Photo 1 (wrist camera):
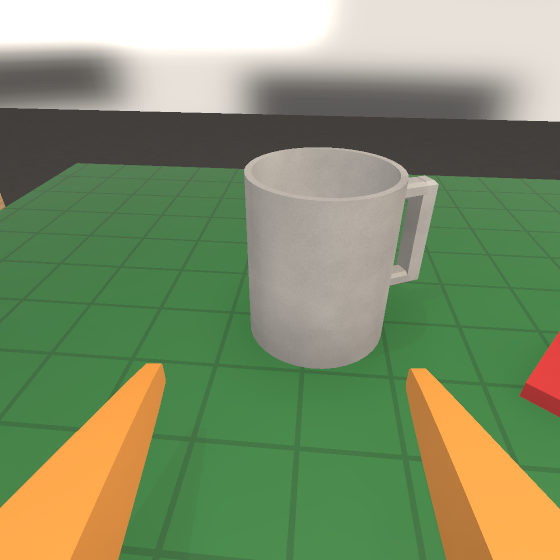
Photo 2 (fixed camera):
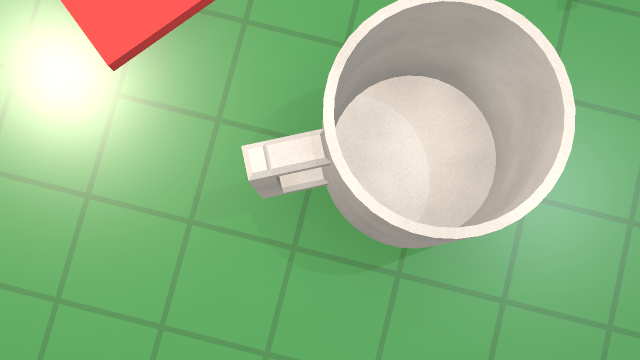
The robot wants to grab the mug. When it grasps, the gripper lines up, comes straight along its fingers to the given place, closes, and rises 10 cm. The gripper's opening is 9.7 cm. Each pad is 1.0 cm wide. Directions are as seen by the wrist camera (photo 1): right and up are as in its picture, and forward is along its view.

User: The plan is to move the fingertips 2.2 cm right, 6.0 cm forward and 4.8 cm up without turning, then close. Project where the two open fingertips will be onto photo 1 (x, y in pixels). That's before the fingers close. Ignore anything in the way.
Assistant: (235, 260) and (413, 262)

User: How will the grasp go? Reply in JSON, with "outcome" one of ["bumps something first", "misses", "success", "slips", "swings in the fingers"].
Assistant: {"outcome": "success"}

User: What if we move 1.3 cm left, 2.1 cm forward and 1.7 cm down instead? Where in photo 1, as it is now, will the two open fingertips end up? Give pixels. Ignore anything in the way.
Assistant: (147, 398) and (362, 402)

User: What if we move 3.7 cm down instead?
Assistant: (164, 463) and (407, 469)

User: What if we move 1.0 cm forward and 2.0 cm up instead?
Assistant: (170, 320) and (400, 324)

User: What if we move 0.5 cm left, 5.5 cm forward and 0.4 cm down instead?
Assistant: (184, 356) and (367, 359)

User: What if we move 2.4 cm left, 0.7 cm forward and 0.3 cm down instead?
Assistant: (111, 374) and (345, 379)

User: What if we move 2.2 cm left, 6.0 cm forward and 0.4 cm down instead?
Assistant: (154, 354) and (332, 357)

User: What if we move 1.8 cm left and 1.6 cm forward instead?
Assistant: (132, 363) and (354, 367)
